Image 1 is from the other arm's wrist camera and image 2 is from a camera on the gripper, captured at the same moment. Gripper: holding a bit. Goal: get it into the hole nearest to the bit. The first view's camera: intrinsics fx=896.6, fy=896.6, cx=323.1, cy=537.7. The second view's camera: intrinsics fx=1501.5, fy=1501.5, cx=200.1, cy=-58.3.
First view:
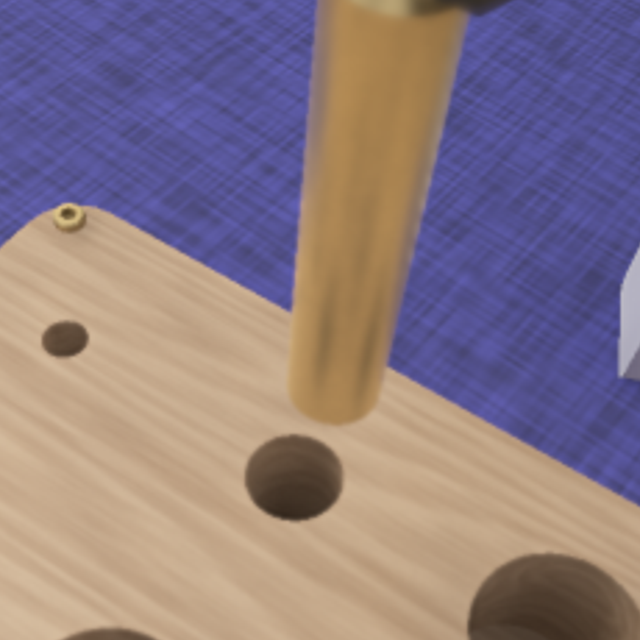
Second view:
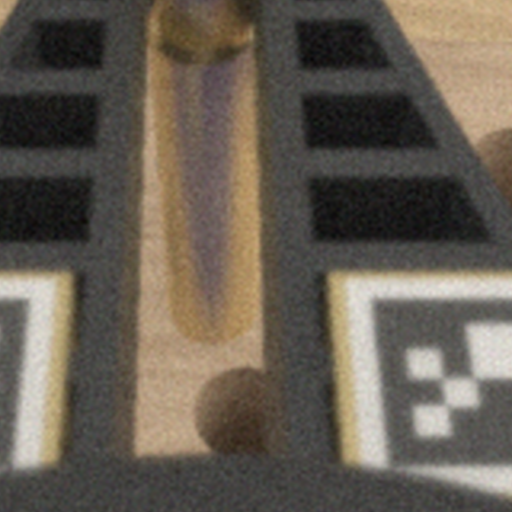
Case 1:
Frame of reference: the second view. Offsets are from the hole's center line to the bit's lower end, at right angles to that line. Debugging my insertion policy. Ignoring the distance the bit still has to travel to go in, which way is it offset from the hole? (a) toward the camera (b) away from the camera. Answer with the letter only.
a
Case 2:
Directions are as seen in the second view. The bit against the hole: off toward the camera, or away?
toward the camera
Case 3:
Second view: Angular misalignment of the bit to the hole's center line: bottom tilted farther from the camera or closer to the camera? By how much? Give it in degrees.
2° farther
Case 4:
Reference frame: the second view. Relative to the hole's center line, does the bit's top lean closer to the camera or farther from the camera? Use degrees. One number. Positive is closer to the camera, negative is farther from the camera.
+2
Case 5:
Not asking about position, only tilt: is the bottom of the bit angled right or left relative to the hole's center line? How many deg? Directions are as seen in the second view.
2° right
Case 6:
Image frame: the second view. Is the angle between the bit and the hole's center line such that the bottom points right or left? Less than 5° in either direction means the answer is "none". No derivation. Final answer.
none
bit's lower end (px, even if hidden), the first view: (332, 391)
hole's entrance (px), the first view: (294, 476)
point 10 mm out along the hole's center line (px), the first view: (295, 441)
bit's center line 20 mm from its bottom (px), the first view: (350, 278)
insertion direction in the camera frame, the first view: [-0.04, 0.44, 0.90]
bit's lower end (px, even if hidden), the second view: (213, 309)
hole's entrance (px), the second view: (247, 413)
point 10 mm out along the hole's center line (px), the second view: (248, 372)
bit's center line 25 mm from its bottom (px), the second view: (208, 187)
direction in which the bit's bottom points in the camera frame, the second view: [0.03, 0.74, 0.68]
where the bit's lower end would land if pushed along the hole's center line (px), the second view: (212, 417)
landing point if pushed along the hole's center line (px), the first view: (323, 489)
